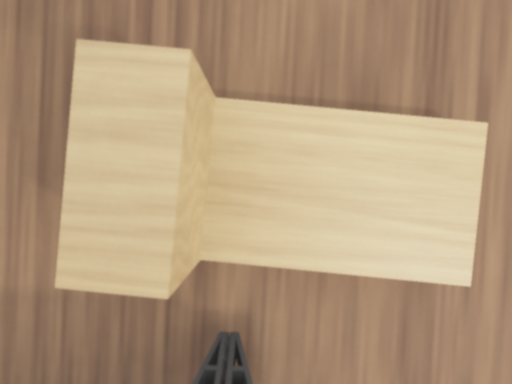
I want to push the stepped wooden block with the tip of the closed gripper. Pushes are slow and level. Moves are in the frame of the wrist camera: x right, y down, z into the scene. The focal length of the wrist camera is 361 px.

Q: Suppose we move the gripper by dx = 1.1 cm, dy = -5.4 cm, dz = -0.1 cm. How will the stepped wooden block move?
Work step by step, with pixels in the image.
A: The push goes from (229, 341) to (261, 188).
In the image, it goes mostly up.
The center of mass is at (260, 184).
The push's line passes through the center of mass.
Pushing up, through the center of mass, slides it with almost no turn.
Answer: It slides along with almost no turn.

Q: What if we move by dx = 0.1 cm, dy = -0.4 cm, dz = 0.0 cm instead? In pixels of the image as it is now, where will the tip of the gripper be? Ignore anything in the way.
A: (233, 329)
